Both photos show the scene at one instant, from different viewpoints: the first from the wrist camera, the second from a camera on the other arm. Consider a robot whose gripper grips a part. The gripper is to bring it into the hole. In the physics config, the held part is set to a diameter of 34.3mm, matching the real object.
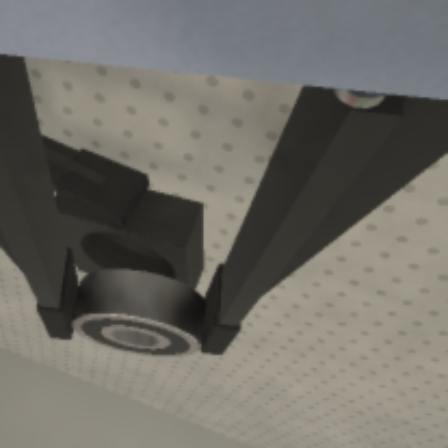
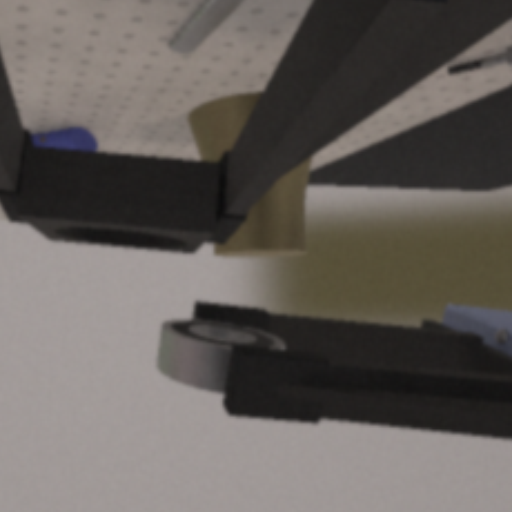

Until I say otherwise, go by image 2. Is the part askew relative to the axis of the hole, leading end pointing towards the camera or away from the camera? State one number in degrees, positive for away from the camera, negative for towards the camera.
-10
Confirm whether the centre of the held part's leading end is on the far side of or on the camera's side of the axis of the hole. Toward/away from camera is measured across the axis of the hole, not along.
Far side
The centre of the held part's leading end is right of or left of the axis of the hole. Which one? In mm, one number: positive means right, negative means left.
29
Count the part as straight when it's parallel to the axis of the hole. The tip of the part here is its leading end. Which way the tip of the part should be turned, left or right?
It should be turned to the left.
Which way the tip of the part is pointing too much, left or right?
It points too much to the right.
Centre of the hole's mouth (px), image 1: (128, 261)
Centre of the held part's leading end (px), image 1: (143, 296)
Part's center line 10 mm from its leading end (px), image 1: (136, 331)
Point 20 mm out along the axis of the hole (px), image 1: (106, 313)
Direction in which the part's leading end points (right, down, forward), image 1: [0.18, -0.94, 0.29]
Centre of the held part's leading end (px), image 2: (222, 333)
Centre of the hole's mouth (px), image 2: (120, 238)
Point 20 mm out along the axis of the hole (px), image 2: (112, 317)
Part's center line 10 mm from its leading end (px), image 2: (217, 368)
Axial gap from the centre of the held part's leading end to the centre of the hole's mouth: 22 mm
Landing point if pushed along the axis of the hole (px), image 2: (227, 256)
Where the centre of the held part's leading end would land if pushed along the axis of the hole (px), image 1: (170, 228)
